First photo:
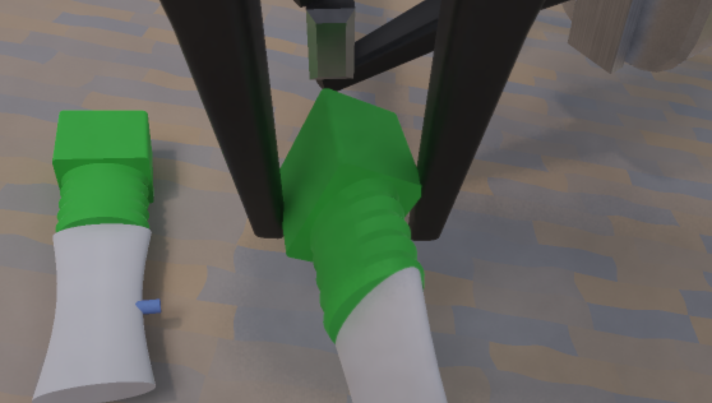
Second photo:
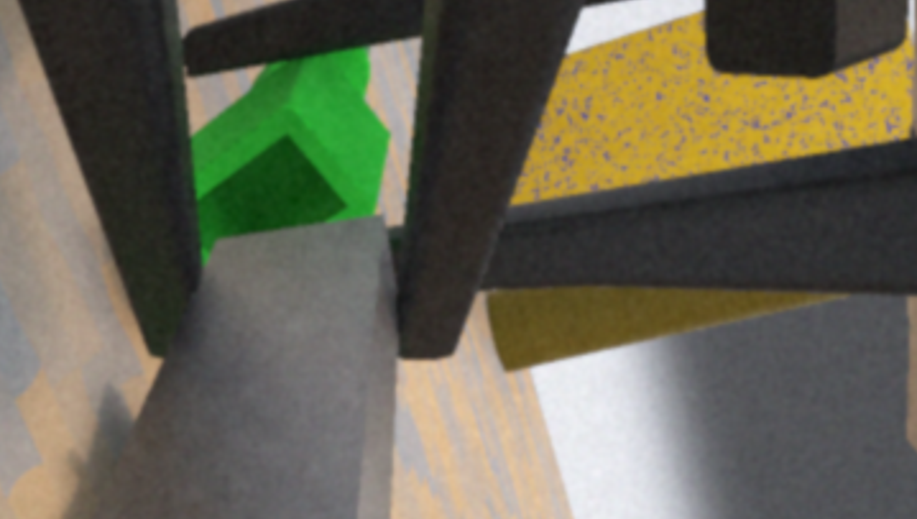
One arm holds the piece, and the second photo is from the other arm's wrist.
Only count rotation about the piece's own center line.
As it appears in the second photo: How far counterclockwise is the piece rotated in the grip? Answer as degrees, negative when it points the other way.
27
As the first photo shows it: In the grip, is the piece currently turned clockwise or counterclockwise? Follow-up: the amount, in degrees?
clockwise, 27°
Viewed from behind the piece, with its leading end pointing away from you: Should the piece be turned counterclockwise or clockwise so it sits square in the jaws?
counterclockwise
